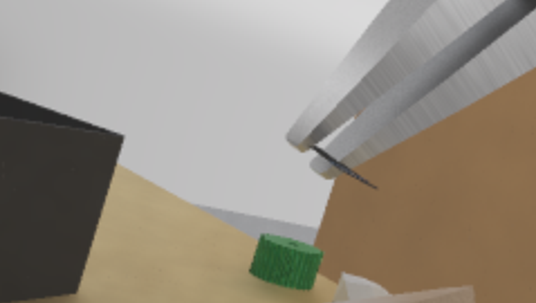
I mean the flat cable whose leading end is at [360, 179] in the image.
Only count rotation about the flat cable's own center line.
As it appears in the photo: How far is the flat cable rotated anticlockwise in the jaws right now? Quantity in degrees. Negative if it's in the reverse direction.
20.2
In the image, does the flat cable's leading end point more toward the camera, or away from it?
Toward
